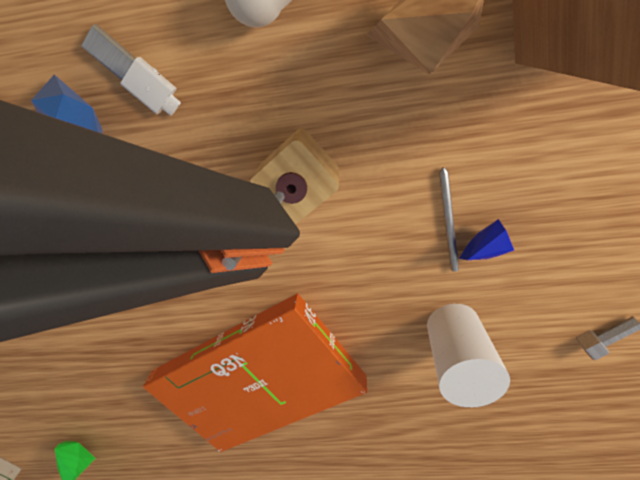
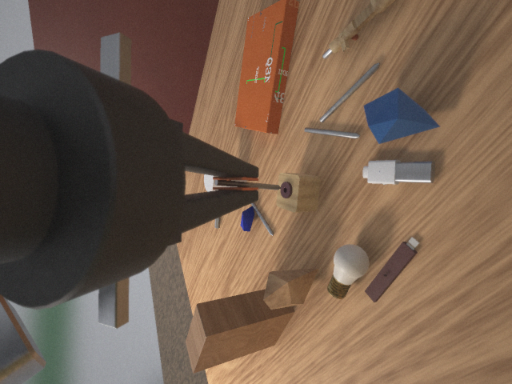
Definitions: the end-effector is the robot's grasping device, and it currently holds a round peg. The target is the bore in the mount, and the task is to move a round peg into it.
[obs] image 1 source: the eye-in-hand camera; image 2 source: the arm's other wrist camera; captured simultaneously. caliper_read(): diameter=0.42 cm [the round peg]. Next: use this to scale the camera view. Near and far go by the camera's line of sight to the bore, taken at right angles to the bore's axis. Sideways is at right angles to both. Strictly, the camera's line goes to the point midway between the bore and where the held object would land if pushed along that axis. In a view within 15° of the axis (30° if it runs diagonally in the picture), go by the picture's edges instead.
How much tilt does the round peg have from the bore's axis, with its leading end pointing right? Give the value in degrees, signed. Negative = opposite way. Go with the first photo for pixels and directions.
7

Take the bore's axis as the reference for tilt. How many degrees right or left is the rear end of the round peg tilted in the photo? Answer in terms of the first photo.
7° left.

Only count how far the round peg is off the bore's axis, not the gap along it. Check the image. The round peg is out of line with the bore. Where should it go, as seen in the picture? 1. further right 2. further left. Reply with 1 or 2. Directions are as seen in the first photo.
1

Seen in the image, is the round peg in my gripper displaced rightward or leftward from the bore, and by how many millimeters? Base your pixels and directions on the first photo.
Leftward, 3.3 mm
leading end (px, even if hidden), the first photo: (281, 194)
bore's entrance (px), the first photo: (291, 189)
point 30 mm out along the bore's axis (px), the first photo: (281, 218)
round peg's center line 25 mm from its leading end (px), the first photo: (263, 217)
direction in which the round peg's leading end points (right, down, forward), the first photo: [0.17, -0.45, 0.88]
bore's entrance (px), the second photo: (285, 190)
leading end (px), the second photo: (280, 187)
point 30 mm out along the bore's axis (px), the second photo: (254, 189)
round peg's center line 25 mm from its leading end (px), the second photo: (255, 185)
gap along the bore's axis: 7.0 mm
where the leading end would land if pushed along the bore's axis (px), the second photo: (287, 187)
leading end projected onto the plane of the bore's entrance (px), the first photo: (283, 188)

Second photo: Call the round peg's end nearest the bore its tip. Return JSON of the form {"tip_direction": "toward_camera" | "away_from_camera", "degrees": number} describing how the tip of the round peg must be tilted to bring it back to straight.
{"tip_direction": "toward_camera", "degrees": 6}

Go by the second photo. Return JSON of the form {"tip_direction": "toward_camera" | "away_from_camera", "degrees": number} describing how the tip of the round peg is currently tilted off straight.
{"tip_direction": "away_from_camera", "degrees": 6}
